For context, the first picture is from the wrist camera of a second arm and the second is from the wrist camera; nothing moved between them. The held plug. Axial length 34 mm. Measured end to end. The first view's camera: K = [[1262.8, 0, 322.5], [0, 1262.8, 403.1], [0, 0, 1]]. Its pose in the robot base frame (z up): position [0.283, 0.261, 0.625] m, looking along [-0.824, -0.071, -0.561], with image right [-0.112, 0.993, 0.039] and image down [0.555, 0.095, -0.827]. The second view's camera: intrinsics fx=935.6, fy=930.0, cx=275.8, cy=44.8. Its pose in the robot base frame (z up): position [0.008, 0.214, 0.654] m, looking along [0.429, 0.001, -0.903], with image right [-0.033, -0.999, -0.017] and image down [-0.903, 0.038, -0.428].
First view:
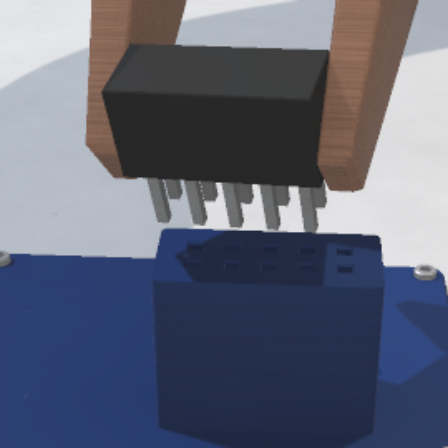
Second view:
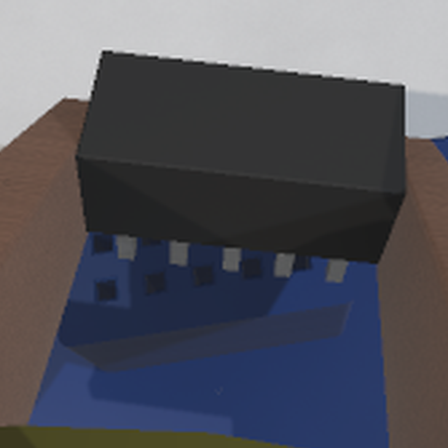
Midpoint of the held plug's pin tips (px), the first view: [242, 211]
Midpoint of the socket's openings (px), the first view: [269, 256]
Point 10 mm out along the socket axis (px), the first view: [270, 214]
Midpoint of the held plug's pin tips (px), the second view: [233, 239]
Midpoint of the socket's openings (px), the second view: [200, 250]
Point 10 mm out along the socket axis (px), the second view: [194, 236]
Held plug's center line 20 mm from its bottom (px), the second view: [241, 174]
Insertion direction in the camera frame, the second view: [0.02, 0.43, 0.90]
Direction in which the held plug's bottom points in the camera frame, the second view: [-0.09, 0.62, 0.78]
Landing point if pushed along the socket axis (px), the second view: [237, 253]
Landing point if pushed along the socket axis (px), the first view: [241, 252]
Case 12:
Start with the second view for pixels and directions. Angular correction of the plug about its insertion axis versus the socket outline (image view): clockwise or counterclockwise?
counterclockwise
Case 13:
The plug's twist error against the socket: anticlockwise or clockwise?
The twist error is clockwise.
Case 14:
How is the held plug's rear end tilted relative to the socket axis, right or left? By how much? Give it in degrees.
6° right
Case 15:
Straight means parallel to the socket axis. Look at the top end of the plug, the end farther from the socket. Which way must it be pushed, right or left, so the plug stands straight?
Left
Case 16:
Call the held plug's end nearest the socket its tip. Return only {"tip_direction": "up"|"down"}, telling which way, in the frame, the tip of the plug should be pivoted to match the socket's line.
{"tip_direction": "up"}
